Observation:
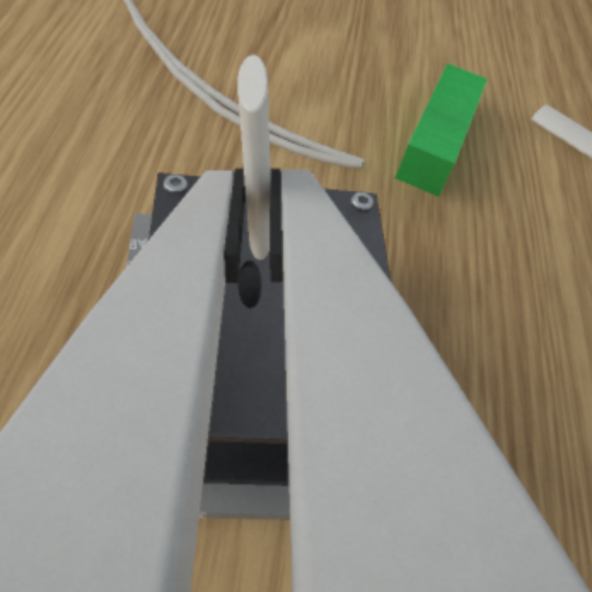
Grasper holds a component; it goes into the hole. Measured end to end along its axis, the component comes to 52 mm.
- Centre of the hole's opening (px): (249, 283)
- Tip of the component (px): (260, 234)
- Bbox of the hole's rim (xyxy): [238, 260, 261, 308]
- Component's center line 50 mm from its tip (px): (253, 88)
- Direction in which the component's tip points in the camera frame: [-0.01, 0.60, 0.80]
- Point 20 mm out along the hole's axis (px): (261, 235)
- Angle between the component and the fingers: 59°
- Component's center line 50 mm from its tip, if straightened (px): (298, 68)
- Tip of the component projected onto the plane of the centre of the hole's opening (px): (249, 281)
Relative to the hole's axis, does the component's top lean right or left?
Left
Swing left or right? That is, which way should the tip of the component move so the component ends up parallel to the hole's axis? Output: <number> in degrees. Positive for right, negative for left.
-8
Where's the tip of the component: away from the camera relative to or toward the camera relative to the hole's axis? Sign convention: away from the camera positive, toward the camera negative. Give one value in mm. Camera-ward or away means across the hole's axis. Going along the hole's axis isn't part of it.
0.8
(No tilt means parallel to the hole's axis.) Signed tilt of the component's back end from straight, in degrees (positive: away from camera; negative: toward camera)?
-9°
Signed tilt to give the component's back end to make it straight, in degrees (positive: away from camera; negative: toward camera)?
+9°
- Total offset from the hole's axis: 0.8 mm
